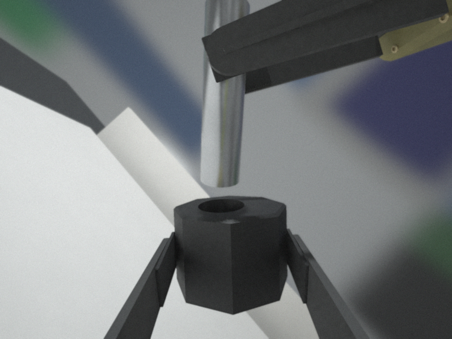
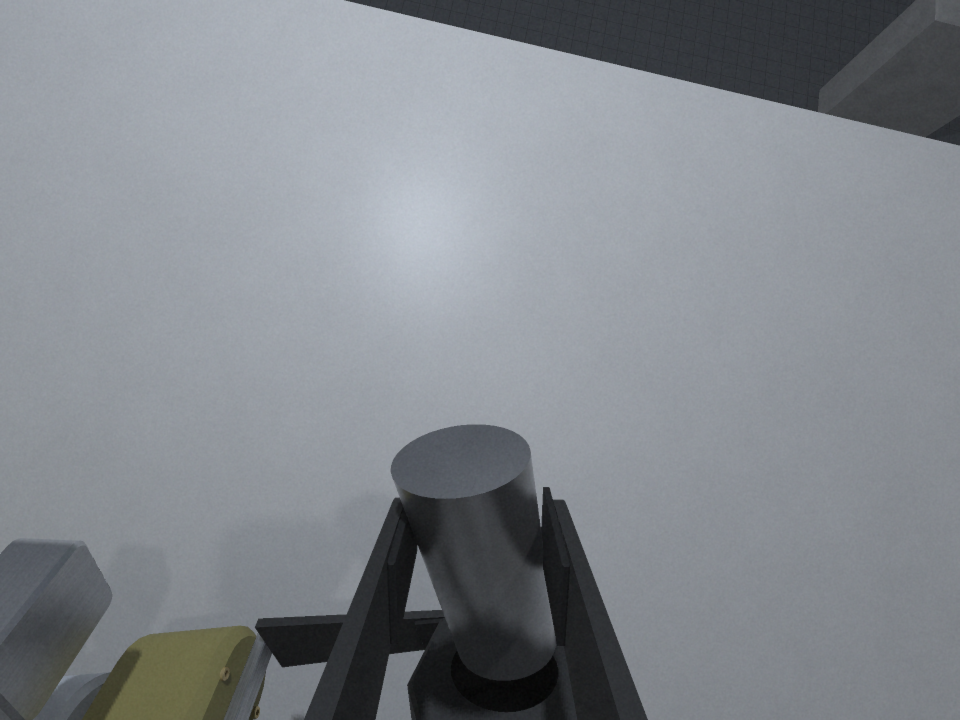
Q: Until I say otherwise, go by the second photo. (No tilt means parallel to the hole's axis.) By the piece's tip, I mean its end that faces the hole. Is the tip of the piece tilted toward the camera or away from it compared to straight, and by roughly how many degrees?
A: Away from the camera, 6°
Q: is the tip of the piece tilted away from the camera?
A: yes
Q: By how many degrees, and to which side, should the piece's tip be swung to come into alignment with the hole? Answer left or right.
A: 9 degrees, left
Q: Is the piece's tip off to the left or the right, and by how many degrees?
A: The right, 9°
